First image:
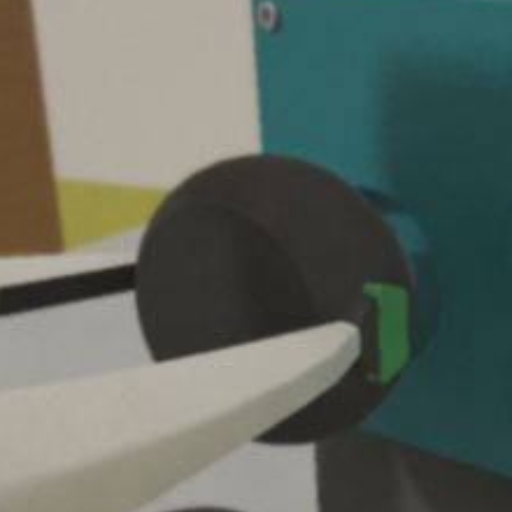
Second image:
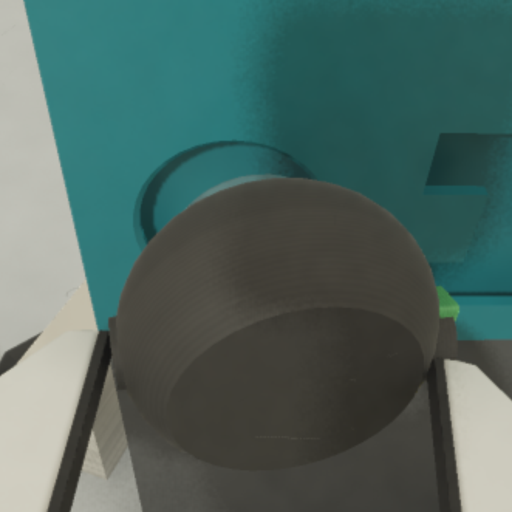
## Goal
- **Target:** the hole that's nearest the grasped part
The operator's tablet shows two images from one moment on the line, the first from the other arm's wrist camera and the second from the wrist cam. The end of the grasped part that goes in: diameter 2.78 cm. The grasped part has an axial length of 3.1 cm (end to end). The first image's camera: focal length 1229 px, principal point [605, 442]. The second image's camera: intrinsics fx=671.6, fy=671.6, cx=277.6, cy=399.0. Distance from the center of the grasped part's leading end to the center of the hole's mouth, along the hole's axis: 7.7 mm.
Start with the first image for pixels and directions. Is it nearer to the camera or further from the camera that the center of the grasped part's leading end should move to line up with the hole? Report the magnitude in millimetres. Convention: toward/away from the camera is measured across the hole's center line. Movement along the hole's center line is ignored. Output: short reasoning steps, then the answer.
The first image: leading end at [349, 276], hole at [370, 280]
The second image: leading end at [252, 246], hole at [233, 229]
Let g be the gap along the axis, d the offset away from the first image's camera, and s the offset downward in the first image
s ≈ -1.6 mm
In the first image it looks 3.1 mm out along the axis: 0.72 g + 0.69 d = 3.1
In the second image it looks 2.9 mm across the axis (right is positive): -0.95 d + 0.32 s = 2.9
Solving: g = 7.7 mm, d = -3.6 mm
=> Further, 3.6 mm

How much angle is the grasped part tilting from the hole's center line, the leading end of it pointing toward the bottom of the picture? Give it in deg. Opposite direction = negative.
-3

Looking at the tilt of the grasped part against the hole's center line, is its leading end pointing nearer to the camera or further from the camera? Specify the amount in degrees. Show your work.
If it were straight, the grasped part would be seen about 47° from end-on
It's seen about 39° from end-on
Its rear end leans 47 - 39 = 8° nearer to the camera, so its leading end points further from the camera
=> Further, 8 degrees
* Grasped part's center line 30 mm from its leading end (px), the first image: [227, 320]
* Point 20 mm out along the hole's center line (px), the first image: [283, 305]
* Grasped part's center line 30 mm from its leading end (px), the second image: [297, 397]
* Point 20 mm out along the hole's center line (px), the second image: [237, 316]
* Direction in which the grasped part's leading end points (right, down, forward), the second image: [-0.22, -0.79, 0.57]
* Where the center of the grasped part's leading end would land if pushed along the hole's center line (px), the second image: [250, 215]
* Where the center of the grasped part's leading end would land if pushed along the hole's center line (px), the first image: [381, 267]

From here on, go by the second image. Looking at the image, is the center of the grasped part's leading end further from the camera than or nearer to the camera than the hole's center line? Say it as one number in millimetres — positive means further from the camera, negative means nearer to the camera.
-2.6

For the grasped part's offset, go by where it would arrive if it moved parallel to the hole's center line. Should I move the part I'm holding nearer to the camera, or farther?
I should move it farther.
